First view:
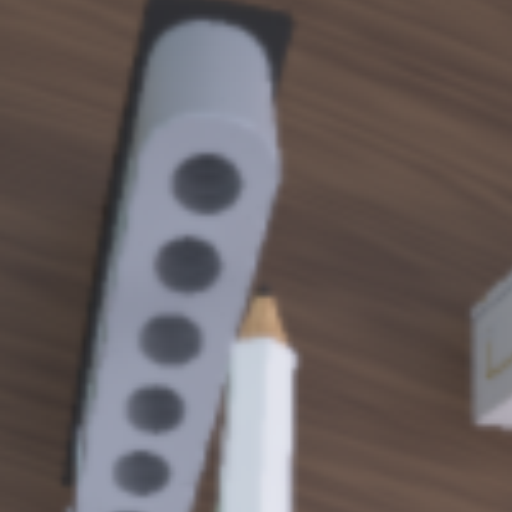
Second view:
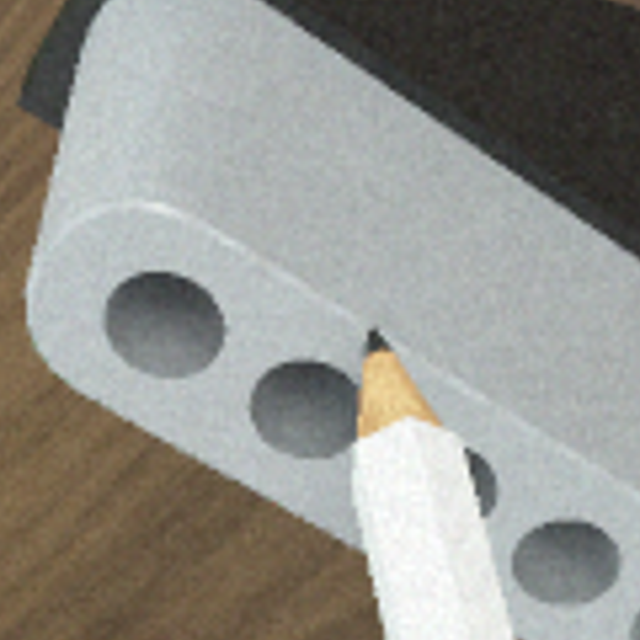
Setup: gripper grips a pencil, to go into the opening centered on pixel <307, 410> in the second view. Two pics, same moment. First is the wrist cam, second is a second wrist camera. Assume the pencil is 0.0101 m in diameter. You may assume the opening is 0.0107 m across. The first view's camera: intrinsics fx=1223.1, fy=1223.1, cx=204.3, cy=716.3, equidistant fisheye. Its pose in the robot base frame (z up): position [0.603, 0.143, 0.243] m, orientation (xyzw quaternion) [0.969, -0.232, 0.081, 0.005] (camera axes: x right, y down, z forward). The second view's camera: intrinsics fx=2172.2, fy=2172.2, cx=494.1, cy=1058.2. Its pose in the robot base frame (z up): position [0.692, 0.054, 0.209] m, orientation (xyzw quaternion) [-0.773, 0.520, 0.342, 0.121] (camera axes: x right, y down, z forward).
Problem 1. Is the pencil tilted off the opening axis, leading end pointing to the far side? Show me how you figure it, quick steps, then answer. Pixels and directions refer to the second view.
If it were straight, the pencil would be seen about 34° from end-on
It's seen about 43° from end-on
Its back end leans 43 - 34 = 9° to the far side, so its leading end points to the near side
=> No
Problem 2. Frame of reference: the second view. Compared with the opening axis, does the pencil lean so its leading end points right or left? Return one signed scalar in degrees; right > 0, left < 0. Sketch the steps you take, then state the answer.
Leading end at [373, 332]
30 mm back along its center line: [439, 597]
If it were straight, that would be at [360, 557]
The difference has a component of 83.6 px right
At about 12.73 px/mm, that's 83.6 / 12.73 = 6.6 mm
Its back end leans asin(6.6 / 30) = 13° that way, so its leading end points left
=> -13
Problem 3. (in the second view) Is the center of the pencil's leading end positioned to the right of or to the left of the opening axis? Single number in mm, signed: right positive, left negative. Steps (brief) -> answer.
Leading end at [373, 332], opening at [307, 410]
Gap along the axis ≈ 3.1 mm
Pushed straight in, it lands at [374, 312]
Its miss has a component of 59.1 px right
Scale that way ≈ 11.31 px/mm
Offset = 59.1 / 11.31 = 5.2 mm
=> 5.2
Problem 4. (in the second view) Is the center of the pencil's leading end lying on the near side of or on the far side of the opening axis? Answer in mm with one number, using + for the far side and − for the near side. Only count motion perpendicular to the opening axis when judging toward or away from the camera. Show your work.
The second view: leading end at [373, 332], opening at [307, 410]
The first view: leading end at [264, 285], opening at [187, 265]
Let g be the gap along the axis, d the offset away from the second view's camera, and s the offset to the right in the second view
s ≈ 5.2 mm
In the second view it looks -7.1 mm out along the axis: 0.58 g + 0.81 d - 0.02 s = -7.1
In the first view it looks 11.9 mm across the axis (right is positive): -0.94 d + 0.33 s = 11.9
Solving: g = 3.1 mm, d = -10.8 mm
=> -10.8
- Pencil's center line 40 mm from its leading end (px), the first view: [253, 495]
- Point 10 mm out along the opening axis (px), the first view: [187, 299]
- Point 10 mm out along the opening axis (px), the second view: [301, 479]
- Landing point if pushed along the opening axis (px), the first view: [263, 274]
